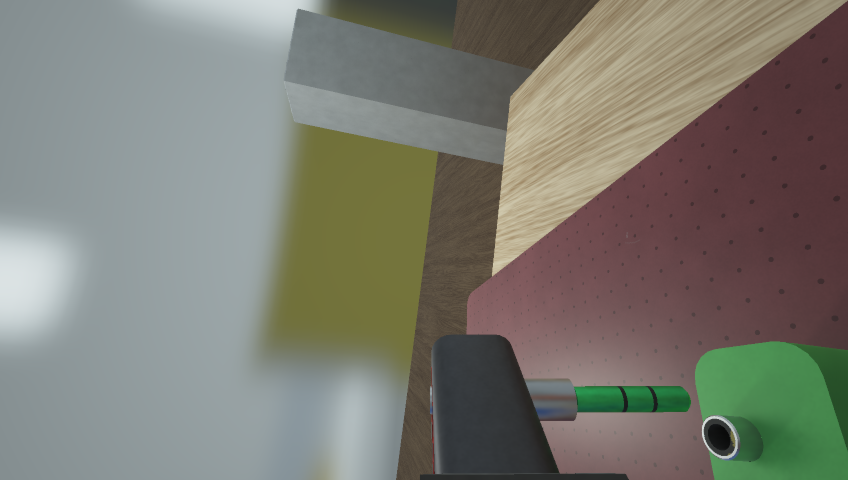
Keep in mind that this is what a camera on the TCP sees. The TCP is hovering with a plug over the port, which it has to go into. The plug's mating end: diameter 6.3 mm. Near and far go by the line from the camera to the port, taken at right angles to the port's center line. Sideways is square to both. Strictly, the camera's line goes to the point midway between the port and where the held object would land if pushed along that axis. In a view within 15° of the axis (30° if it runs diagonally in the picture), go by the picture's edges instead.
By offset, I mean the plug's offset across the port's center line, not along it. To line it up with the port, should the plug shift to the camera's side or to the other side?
the other side
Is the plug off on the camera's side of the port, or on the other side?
the camera's side
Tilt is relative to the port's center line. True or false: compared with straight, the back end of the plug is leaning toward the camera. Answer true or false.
false
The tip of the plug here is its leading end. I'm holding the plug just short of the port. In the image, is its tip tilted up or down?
Up
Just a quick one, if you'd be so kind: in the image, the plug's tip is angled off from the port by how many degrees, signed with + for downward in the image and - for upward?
-4.3°
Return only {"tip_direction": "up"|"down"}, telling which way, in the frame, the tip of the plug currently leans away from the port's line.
{"tip_direction": "up"}
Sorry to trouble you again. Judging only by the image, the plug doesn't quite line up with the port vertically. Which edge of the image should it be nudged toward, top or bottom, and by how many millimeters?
Bottom, 9 mm
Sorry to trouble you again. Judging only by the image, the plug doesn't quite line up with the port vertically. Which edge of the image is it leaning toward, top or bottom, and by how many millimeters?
Top, 9 mm
